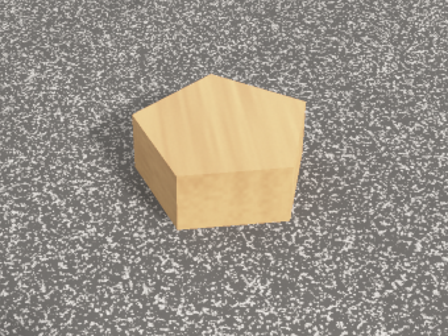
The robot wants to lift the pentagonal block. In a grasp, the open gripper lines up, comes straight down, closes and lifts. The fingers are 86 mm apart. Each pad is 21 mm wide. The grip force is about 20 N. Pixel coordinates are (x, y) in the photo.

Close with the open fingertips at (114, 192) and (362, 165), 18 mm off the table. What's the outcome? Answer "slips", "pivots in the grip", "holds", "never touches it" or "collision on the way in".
holds
